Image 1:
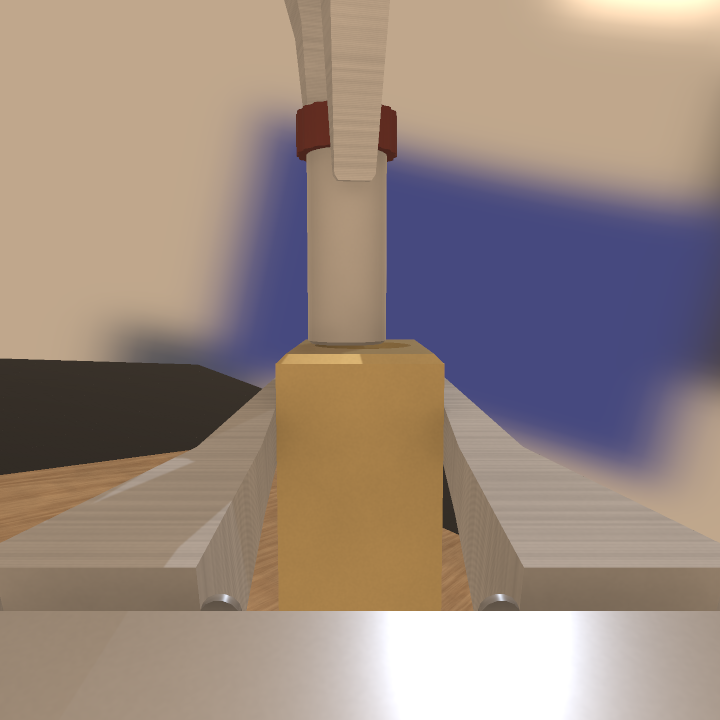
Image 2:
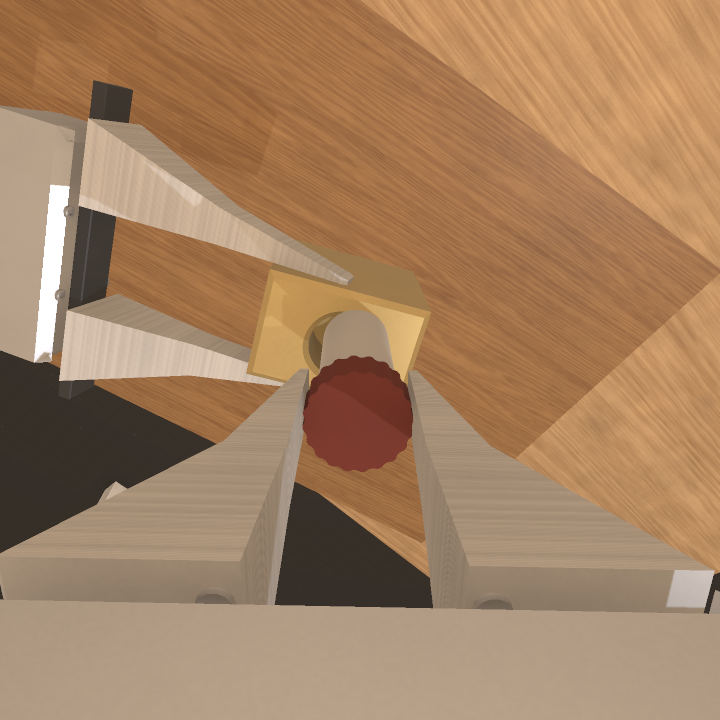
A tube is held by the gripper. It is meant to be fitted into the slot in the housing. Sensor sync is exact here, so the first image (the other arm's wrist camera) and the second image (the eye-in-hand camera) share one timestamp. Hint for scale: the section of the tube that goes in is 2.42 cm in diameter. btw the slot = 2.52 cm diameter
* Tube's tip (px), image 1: (347, 343)
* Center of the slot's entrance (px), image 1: (362, 345)
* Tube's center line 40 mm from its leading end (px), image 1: (346, 211)
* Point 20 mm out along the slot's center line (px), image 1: (362, 278)
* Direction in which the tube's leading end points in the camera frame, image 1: [0.00, 1.00, 0.10]
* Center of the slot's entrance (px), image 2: (341, 348)
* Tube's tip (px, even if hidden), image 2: (355, 340)
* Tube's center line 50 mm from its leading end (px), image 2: (357, 395)
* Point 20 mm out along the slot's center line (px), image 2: (340, 368)
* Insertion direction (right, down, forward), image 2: [-0.02, -0.36, 0.93]
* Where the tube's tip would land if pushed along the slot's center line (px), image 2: (355, 339)
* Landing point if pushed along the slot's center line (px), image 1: (347, 344)
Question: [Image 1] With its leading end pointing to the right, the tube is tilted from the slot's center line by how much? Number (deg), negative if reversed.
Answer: 0
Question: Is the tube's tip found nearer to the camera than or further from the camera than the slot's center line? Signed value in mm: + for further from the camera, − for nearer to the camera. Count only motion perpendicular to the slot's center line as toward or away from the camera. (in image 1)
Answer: 4
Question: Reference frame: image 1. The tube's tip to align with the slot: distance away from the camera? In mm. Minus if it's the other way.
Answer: -4
